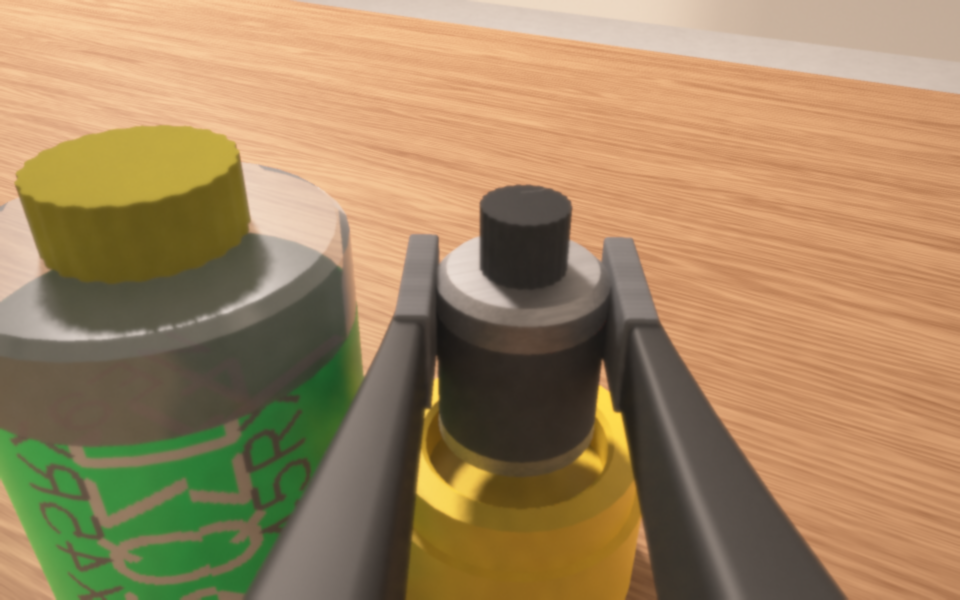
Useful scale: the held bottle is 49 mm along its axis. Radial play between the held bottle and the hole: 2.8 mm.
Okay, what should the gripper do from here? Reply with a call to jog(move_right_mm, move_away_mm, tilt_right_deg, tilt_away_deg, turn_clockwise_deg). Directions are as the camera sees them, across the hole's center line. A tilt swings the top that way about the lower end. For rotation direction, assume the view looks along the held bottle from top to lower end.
jog(0.2, -1.9, 0, 0, 0)
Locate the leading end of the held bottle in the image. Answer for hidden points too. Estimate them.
[516, 427]
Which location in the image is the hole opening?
[516, 434]
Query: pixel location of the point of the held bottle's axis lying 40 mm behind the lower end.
[523, 253]
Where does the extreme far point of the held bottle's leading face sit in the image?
[518, 385]
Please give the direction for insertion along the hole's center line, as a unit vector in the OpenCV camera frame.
[-0.01, 0.84, 0.54]
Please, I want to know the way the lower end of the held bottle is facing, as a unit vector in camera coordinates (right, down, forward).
[-0.01, 0.84, 0.55]
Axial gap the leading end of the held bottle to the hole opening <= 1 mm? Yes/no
yes
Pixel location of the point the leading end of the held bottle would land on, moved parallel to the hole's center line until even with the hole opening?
[515, 428]
